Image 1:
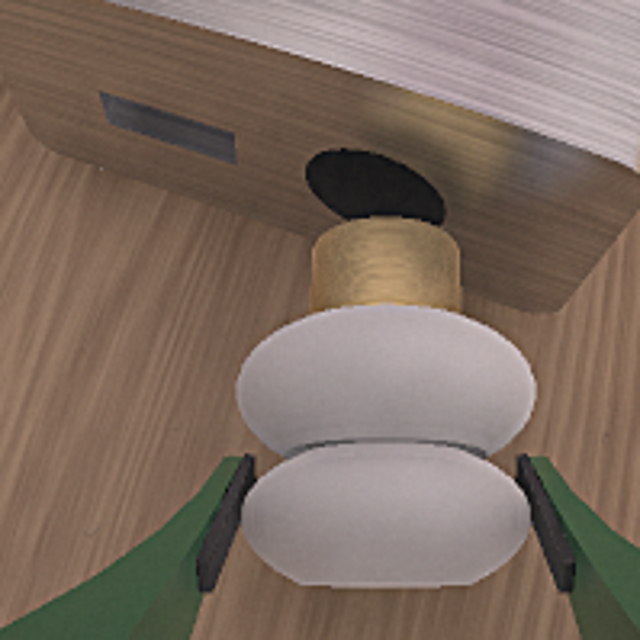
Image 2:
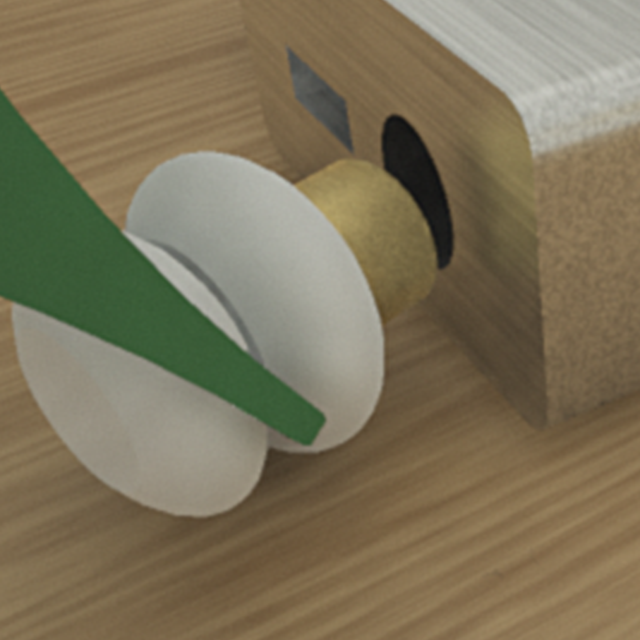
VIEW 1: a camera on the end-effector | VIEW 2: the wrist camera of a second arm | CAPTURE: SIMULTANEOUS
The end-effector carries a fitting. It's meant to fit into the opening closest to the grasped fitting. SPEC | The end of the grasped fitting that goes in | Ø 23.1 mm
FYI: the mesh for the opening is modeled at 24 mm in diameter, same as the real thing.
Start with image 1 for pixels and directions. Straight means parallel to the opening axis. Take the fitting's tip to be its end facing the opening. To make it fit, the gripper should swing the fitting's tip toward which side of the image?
Right
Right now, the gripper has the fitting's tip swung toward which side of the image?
Left
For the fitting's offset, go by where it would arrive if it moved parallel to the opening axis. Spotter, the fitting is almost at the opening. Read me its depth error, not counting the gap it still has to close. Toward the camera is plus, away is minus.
-1 mm
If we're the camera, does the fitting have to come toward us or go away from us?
toward us
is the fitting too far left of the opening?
no
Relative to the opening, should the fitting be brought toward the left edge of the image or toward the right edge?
It should be brought toward the left edge.
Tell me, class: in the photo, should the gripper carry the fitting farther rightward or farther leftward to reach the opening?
It should carry it farther leftward.
